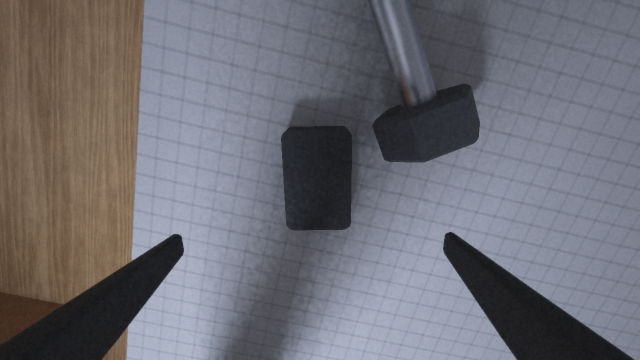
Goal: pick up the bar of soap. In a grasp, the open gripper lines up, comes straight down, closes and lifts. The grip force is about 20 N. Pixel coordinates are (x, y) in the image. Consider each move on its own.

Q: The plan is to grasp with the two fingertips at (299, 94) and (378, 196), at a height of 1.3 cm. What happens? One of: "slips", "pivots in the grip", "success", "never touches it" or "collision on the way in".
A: slips

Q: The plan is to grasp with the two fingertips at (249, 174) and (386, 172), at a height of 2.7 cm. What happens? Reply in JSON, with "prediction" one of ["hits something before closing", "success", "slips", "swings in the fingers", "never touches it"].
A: {"prediction": "never touches it"}

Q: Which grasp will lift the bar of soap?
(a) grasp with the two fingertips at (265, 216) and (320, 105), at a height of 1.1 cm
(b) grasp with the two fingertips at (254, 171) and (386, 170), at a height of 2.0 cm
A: (b)

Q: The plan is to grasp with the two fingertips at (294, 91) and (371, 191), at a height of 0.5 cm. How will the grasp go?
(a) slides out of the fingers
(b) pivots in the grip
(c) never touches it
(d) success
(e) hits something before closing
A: a

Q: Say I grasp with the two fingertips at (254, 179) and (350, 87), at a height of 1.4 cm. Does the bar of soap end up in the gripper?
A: No.

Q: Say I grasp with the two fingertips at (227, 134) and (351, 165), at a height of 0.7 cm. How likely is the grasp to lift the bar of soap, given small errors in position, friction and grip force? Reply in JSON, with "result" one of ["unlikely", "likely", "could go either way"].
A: {"result": "could go either way"}
